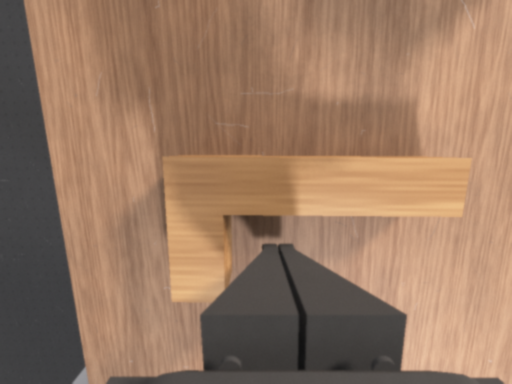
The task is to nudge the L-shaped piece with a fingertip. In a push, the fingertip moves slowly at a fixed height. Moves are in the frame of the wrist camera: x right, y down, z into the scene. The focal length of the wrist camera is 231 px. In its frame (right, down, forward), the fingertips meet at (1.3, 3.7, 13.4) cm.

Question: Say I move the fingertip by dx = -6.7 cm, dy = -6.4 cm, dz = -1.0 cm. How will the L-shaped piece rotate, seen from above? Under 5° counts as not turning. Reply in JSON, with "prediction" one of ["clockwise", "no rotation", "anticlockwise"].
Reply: {"prediction": "clockwise"}

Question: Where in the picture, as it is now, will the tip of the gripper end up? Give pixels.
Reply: (153, 142)
